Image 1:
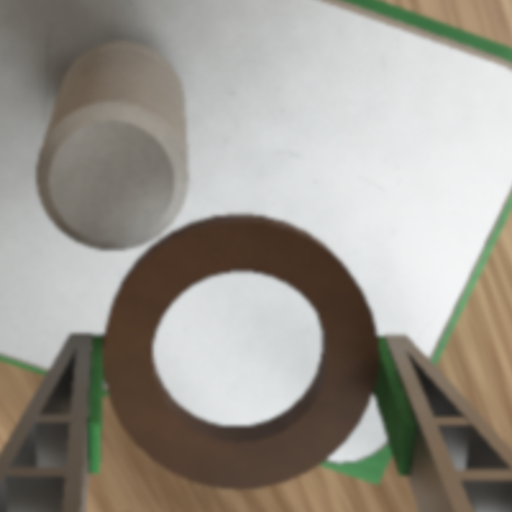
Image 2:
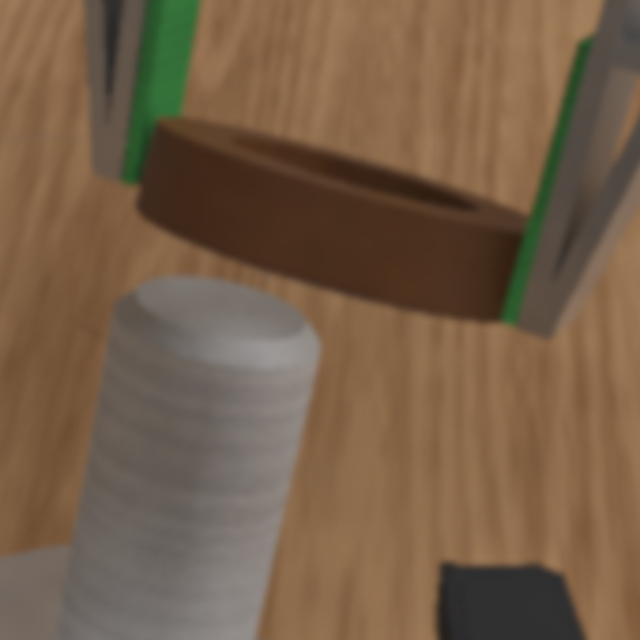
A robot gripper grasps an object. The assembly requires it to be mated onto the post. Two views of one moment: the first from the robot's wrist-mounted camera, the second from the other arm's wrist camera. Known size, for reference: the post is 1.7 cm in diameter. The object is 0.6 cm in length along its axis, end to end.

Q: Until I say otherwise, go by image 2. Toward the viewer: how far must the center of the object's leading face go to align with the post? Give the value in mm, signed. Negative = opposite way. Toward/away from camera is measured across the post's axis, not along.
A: -18.7
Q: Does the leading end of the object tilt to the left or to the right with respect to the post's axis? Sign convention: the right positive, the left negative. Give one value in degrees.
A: -3.7
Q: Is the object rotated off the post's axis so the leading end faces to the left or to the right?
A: left
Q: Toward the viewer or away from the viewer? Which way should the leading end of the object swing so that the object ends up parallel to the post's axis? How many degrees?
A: 9.2° away
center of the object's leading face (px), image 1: [237, 344]
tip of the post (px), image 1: [111, 182]
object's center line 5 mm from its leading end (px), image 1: [239, 355]
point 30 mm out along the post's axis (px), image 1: [99, 276]
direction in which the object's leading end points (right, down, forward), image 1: [0.05, -0.23, 0.97]
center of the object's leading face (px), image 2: [329, 262]
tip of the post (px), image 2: [221, 307]
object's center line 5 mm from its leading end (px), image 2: [349, 190]
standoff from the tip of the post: 11.0 mm
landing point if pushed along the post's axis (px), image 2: [295, 408]
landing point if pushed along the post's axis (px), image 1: [232, 307]
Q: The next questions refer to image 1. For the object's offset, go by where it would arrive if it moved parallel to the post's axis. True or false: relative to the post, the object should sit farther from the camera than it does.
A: False
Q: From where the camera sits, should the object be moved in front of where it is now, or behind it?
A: in front
